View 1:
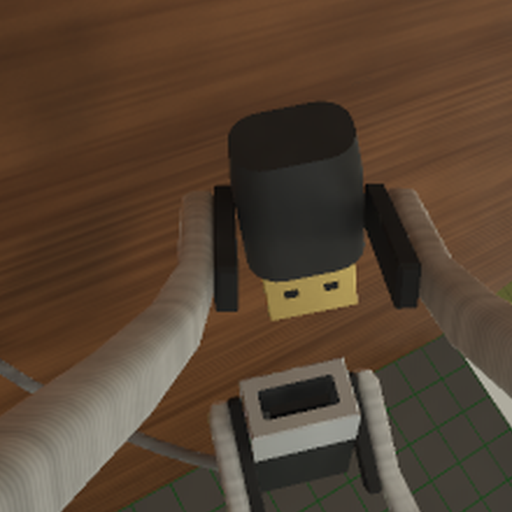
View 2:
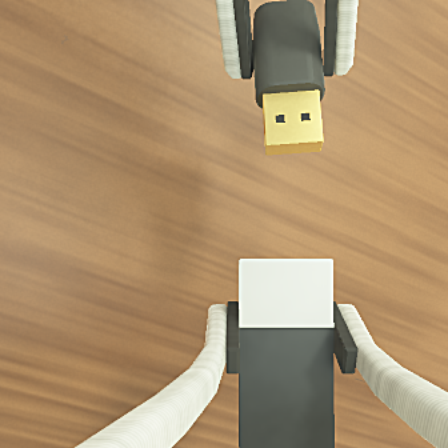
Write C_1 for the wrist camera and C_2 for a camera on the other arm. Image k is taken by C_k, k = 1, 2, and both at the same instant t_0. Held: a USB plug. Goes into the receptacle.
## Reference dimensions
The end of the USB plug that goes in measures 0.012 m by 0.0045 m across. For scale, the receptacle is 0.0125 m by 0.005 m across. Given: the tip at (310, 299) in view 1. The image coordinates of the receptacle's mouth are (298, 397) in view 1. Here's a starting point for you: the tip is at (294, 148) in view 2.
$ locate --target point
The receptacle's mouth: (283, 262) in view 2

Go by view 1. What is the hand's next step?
Swing the USB plug's tail end 5° right and 8° closer to the camera, pivoting on its tip. Turn it 3° counterclockwise, as seen from its tail end. Shift the USB plug 1.3 mm left and 5.6 mm closer to the camera. Then guide it straight in.
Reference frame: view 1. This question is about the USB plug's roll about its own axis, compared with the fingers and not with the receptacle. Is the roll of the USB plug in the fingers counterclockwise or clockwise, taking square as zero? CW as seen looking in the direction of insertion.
counterclockwise
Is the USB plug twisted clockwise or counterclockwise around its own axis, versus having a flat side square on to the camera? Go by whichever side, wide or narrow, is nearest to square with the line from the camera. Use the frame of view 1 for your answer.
counterclockwise
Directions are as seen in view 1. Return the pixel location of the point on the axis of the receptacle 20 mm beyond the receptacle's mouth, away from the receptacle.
(299, 351)
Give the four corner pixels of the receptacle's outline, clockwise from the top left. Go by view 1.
(256, 391), (332, 373), (340, 403), (263, 421)
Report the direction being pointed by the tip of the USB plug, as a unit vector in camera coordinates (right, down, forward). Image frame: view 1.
[0.13, 0.63, 0.77]
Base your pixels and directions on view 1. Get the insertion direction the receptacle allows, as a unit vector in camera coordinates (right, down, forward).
[0.05, 0.51, 0.86]
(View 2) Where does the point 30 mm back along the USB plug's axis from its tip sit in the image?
(284, 26)
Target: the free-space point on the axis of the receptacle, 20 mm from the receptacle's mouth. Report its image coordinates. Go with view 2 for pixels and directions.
(283, 163)
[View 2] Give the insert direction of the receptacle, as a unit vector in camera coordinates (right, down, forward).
[0.00, 1.00, -0.04]
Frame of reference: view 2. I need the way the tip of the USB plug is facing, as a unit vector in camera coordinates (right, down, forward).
[0.04, 0.98, -0.19]
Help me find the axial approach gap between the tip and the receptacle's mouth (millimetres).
25.0 mm
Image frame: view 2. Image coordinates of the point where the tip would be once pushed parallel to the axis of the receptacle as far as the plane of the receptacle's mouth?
(294, 266)
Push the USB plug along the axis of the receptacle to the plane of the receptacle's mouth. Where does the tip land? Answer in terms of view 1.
(307, 364)
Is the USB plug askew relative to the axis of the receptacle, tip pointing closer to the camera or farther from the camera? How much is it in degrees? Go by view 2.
closer, 9°
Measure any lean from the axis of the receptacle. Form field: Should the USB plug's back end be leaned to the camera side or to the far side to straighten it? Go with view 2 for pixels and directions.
The back end should be leaned 9° to the camera side.
